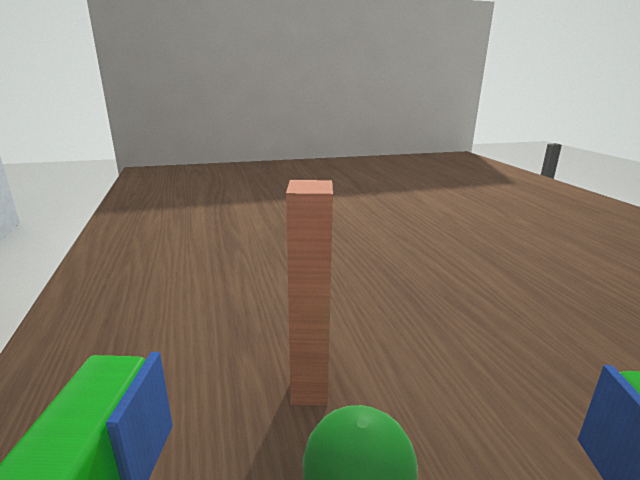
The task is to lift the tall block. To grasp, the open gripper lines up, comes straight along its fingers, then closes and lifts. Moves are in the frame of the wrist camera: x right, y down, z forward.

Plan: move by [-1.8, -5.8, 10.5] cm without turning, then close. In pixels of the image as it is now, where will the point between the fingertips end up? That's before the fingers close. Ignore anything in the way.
[304, 181]

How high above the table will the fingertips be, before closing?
12.3 cm

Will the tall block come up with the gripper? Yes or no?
Yes

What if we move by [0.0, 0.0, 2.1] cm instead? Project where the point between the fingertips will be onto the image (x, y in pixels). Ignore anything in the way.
[364, 364]

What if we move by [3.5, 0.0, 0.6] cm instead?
[533, 386]

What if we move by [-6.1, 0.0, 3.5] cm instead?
[147, 349]

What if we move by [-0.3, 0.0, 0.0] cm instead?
[360, 396]

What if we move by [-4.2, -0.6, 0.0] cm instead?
[168, 366]

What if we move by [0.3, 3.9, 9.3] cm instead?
[353, 405]

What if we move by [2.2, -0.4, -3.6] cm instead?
[603, 476]
